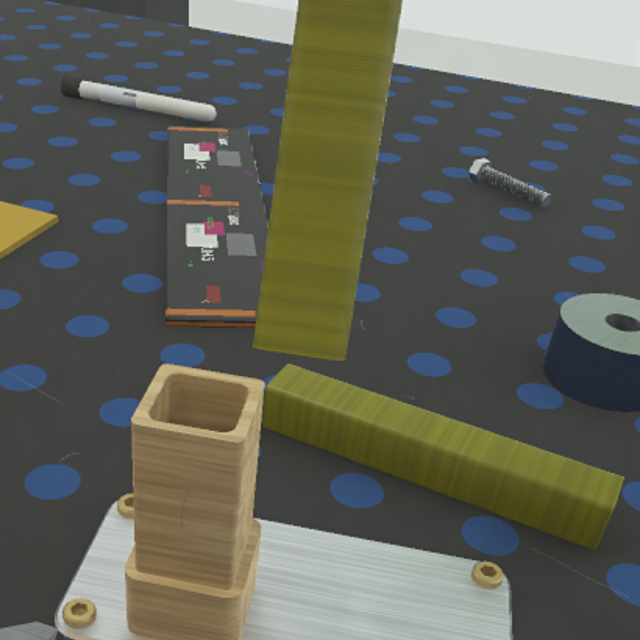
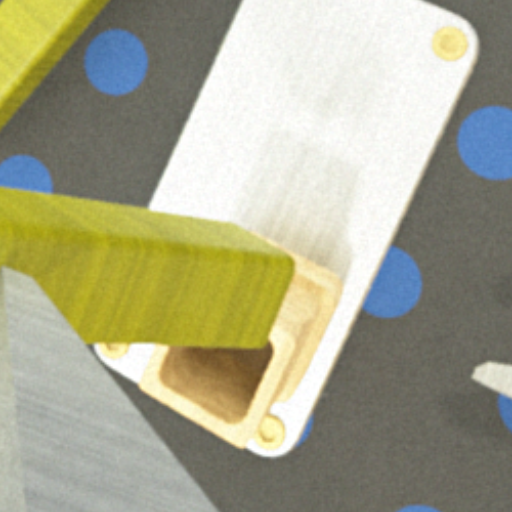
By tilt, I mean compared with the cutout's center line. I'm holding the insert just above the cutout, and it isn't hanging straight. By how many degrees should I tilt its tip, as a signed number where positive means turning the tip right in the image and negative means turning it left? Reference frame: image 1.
3°

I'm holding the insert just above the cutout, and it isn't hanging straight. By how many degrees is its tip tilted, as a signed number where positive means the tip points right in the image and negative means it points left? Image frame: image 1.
-3°

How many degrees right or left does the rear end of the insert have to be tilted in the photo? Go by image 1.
3° left.

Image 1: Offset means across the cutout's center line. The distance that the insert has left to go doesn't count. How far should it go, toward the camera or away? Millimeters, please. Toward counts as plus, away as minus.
-2.7 mm

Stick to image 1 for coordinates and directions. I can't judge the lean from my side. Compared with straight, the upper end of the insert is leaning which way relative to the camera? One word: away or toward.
away

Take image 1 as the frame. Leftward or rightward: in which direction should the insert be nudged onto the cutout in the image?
Leftward

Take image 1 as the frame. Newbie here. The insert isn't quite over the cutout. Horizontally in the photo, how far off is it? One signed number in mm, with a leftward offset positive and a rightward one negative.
-16.0 mm
